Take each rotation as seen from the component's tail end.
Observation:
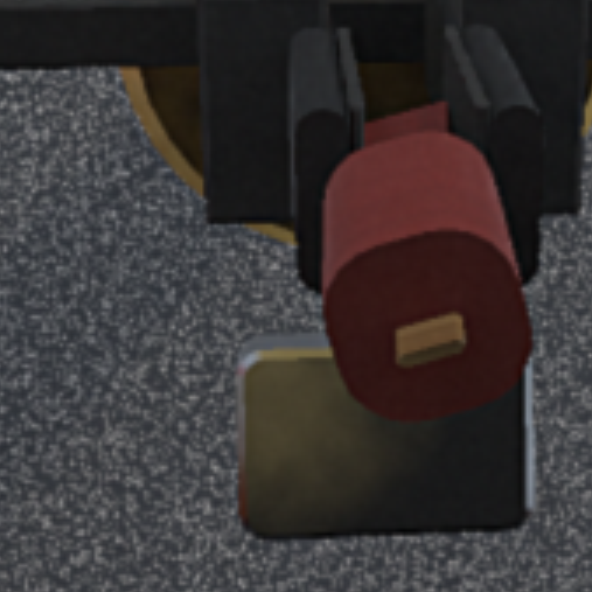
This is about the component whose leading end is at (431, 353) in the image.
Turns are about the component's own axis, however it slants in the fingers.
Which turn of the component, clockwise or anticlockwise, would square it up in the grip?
Anticlockwise
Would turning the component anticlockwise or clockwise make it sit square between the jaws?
Anticlockwise
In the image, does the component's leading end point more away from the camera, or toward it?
Toward
